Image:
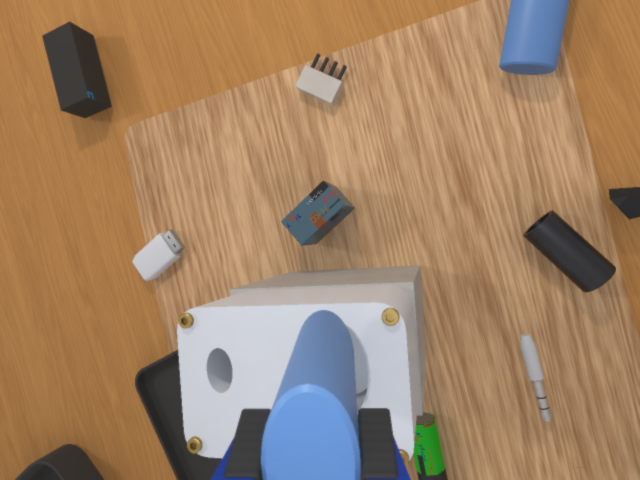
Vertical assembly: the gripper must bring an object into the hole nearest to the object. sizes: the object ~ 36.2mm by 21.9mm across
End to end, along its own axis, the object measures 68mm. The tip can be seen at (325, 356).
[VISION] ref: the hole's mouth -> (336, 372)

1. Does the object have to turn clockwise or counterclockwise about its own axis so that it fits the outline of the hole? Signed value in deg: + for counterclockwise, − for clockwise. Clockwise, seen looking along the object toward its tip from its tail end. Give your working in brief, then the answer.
Across its tip, its midline runs from (299, 356) to (350, 356)
Matched to the hole, that would run from (299, 357) to (350, 354)
So it's rolled about 3° clockwise
=> 3
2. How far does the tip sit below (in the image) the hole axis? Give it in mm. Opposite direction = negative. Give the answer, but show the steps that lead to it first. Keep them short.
Tip at (325, 356), hole at (336, 372)
Gap along the axis ≈ 11.6 mm
Pushed straight in, it lands at (332, 348)
Its miss has a component of 23.8 px toward the top of the picture
Scale that way ≈ 2.48 px/mm
Offset = 23.8 / 2.48 = 9.6 mm
=> -9.6
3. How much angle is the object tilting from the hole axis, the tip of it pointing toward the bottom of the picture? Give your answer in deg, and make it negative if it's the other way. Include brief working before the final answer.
Tip at (325, 356)
50 mm back along its center line: (315, 425)
If it were straight, that would be at (277, 411)
The difference has a component of 11.7 px toward the bottom of the picture
At about 3.82 px/mm, that's 11.7 / 3.82 = 3.1 mm
Its tail end leans asin(3.1 / 50) = 4° that way, so its tip points toward the top of the picture
=> -4
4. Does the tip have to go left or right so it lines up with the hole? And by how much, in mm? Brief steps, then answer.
Tip at (325, 356), hole at (336, 372)
Gap along the axis ≈ 11.6 mm
Pushed straight in, it lands at (332, 348)
Its miss has a component of 4.7 px left
Scale that way ≈ 2.44 px/mm
Offset = 4.7 / 2.44 = 1.9 mm
=> Right, 1.9 mm
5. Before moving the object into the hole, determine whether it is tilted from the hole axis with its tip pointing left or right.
Left
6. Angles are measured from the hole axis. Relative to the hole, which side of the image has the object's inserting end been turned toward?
Left
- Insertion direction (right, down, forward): [0.26, -0.02, 0.97]
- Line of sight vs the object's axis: 20°
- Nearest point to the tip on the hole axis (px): (329, 382)
